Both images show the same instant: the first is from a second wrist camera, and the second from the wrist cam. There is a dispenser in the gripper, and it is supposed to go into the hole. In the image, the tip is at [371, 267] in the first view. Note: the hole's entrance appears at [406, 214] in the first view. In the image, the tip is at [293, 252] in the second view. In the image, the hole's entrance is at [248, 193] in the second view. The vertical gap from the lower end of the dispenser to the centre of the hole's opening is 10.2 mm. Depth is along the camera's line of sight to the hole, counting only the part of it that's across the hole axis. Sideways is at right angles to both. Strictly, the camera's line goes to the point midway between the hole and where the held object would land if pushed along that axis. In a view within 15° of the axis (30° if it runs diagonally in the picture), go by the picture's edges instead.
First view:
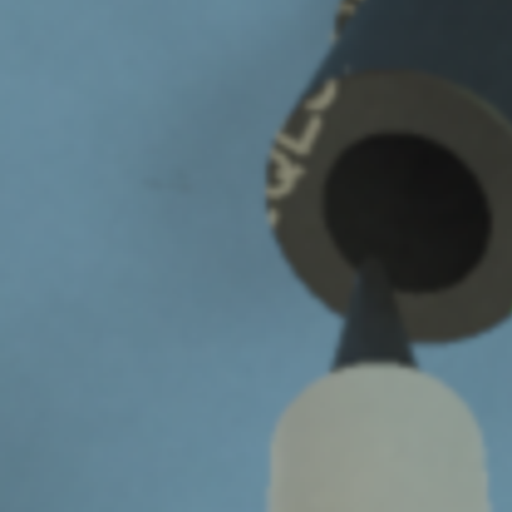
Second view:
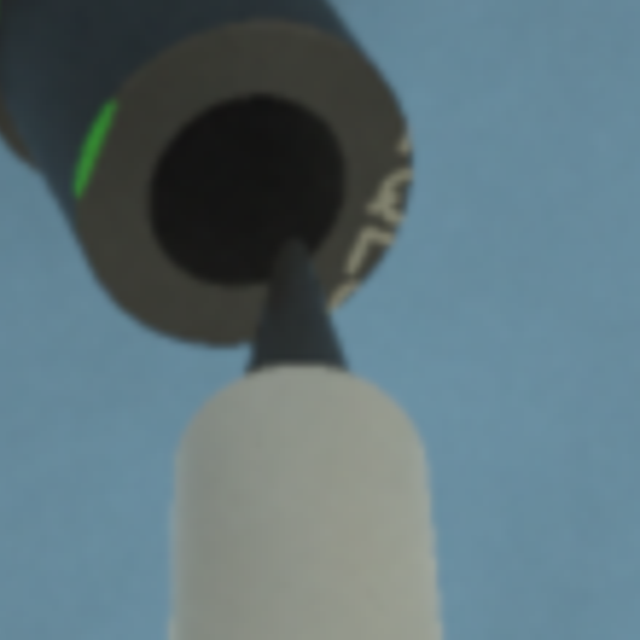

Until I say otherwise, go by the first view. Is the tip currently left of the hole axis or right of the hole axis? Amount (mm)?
Left, 1 mm
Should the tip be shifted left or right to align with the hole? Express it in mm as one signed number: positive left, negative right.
-1
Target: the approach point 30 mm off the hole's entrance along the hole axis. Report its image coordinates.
[317, 383]
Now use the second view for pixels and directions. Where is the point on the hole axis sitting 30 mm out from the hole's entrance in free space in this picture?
[365, 383]
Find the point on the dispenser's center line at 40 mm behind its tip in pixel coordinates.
[303, 552]
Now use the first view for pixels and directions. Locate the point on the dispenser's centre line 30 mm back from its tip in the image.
[377, 453]
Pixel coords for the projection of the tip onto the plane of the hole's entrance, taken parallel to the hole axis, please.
[399, 213]
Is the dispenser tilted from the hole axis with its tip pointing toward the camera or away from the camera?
Away
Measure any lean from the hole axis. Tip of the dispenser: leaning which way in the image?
Left
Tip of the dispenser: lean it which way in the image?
Right
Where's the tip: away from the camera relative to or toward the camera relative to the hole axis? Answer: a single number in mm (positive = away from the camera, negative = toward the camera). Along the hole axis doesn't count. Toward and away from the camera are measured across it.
0
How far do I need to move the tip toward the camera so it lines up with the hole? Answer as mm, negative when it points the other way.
0
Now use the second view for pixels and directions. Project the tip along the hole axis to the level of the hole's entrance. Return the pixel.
[255, 191]
